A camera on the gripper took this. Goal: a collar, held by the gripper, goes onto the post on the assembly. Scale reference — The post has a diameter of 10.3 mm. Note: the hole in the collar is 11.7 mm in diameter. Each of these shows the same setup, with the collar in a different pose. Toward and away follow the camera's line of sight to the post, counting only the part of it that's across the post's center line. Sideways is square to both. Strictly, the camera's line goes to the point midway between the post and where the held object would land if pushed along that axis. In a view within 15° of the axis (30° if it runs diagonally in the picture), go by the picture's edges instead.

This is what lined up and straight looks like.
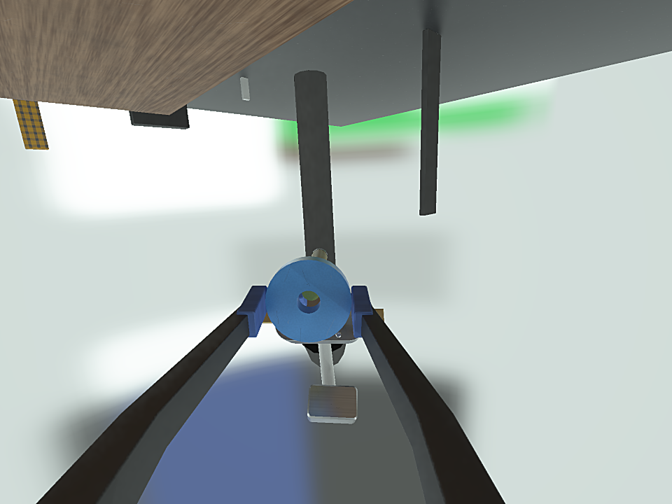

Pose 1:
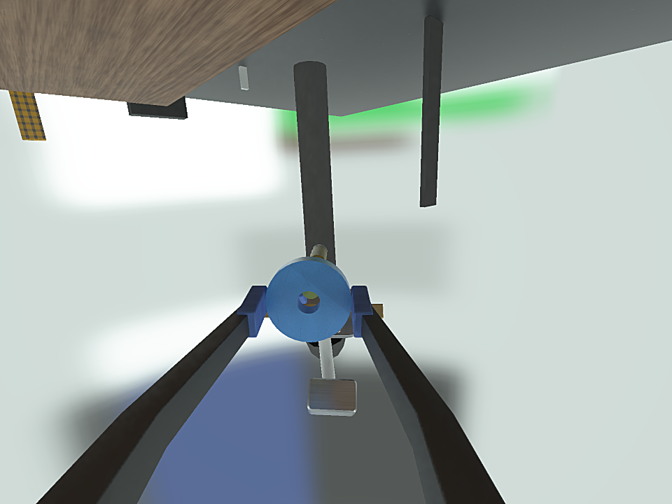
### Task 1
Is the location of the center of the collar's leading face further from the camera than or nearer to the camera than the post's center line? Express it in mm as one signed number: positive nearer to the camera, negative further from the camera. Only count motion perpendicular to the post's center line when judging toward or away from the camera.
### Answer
0.1
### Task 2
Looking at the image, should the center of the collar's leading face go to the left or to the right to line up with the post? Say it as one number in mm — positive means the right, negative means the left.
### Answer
-0.2
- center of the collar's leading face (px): [310, 296]
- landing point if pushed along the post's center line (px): [311, 289]

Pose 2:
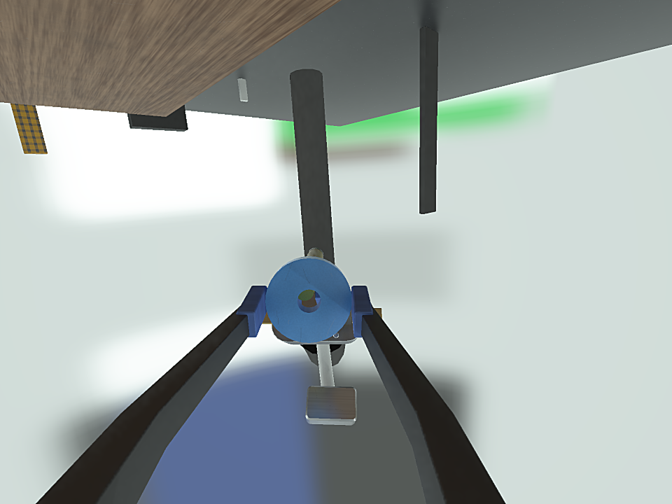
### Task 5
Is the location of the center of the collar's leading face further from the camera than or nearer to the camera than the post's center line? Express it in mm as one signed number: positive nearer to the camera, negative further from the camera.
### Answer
-0.6
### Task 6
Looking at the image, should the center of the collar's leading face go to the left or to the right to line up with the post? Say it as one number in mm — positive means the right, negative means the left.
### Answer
-3.3
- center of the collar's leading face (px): [309, 296]
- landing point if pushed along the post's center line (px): [310, 294]

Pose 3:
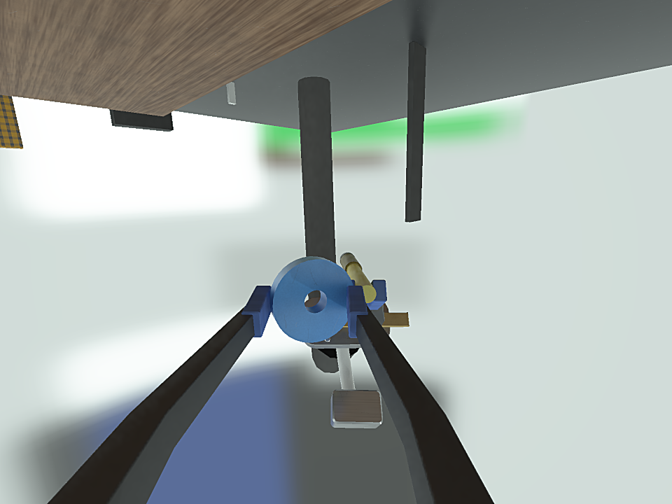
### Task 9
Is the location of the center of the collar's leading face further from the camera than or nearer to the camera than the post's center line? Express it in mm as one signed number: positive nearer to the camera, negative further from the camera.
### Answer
8.9
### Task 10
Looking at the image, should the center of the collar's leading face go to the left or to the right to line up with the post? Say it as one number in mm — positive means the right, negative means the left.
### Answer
29.8
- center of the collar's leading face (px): [310, 296]
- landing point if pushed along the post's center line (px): [310, 292]

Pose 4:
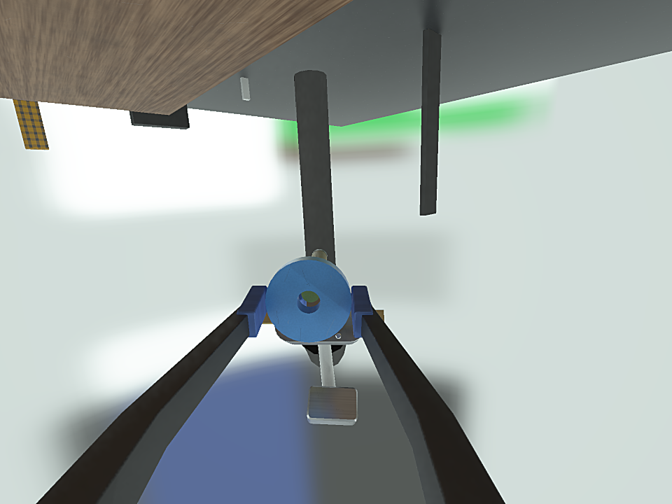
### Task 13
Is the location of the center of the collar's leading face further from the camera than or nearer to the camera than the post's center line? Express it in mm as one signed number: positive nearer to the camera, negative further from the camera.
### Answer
0.5
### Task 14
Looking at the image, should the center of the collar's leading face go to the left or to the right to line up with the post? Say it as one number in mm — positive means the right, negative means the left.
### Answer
0.0
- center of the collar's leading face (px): [310, 296]
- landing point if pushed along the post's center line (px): [310, 292]

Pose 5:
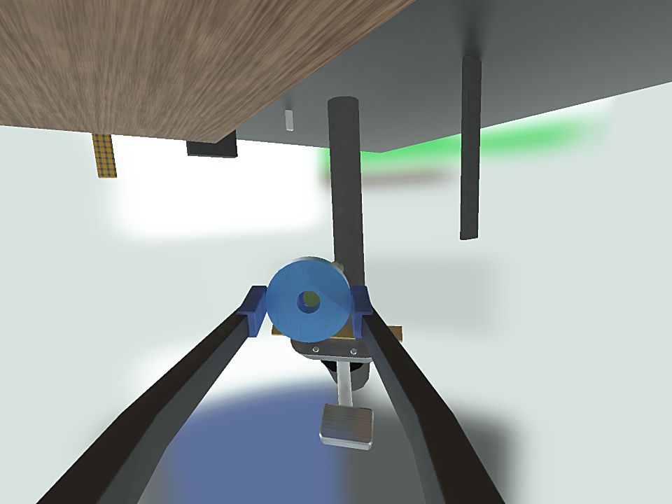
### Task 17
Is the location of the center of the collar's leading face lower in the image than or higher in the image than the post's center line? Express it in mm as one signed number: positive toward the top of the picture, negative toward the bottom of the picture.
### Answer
1.9
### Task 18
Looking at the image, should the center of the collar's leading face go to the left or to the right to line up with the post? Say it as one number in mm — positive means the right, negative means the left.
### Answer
0.3
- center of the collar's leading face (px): [310, 296]
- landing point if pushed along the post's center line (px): [311, 294]

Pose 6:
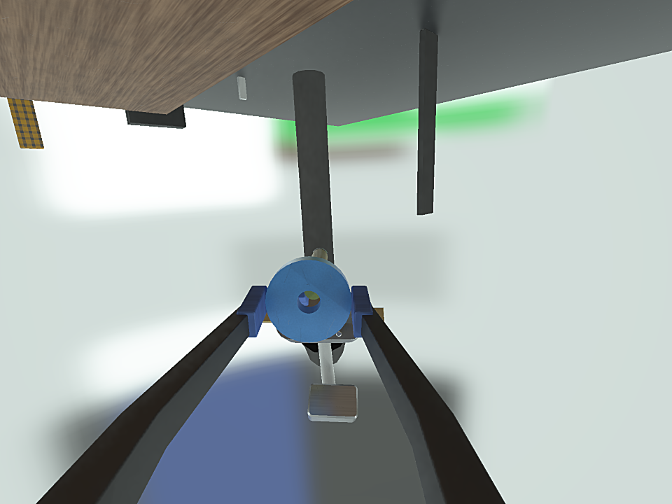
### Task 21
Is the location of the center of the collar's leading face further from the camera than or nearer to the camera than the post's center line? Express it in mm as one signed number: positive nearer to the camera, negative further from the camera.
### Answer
-0.5
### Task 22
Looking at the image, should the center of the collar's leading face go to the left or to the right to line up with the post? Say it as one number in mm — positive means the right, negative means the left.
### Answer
1.4
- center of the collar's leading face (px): [309, 296]
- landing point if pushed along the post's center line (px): [310, 291]

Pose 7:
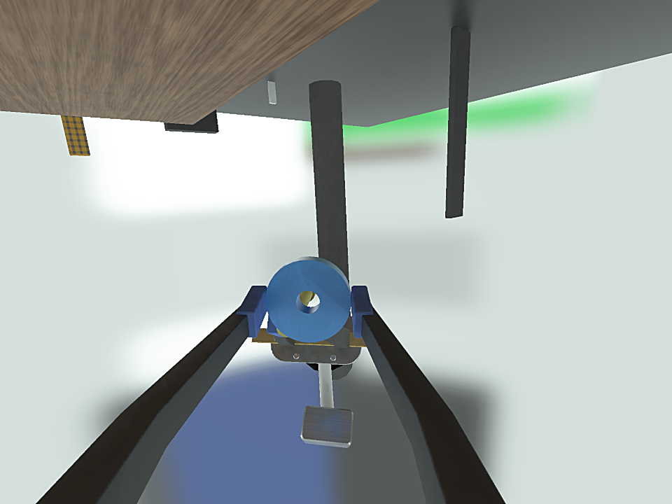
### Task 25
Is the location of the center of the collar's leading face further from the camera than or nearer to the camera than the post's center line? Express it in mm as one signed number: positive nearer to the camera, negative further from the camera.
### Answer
23.1
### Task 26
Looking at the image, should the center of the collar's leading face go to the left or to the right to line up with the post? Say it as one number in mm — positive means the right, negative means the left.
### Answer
-3.3
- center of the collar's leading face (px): [310, 296]
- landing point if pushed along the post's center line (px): [310, 295]
